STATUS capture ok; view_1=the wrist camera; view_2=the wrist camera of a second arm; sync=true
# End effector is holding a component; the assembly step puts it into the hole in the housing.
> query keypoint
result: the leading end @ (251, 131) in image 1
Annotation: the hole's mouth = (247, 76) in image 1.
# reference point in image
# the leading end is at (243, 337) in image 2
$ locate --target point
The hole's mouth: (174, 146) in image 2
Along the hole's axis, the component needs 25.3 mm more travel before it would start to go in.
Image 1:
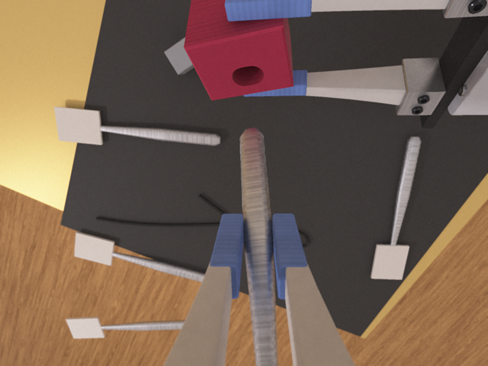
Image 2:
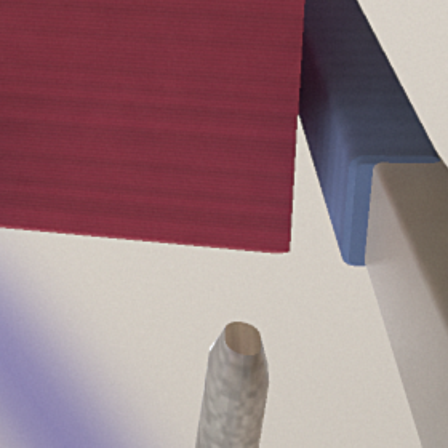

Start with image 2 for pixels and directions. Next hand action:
Swing the component's rear end 5.8° right and 5.0° farther from the camera, pivoting on its leading end. Shift the component 9.0 mm left. Then guide it straight in.

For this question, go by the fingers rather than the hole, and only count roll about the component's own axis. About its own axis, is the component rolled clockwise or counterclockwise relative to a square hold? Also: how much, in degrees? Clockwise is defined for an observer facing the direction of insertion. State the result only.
11.2° counterclockwise

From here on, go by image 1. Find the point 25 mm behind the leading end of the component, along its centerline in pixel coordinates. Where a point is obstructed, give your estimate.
(254, 176)

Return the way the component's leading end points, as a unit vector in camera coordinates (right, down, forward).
[-0.04, -0.84, 0.55]

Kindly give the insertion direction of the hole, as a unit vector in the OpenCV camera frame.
[0.02, -0.90, 0.44]

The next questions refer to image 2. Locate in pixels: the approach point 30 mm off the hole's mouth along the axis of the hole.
(169, 364)

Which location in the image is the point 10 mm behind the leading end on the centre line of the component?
(231, 410)

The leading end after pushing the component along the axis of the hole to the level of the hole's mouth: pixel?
(251, 151)

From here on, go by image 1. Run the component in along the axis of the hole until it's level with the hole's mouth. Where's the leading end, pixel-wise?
(251, 89)

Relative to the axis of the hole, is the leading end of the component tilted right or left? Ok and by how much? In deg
3.5° left

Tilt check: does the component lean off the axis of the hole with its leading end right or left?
Left
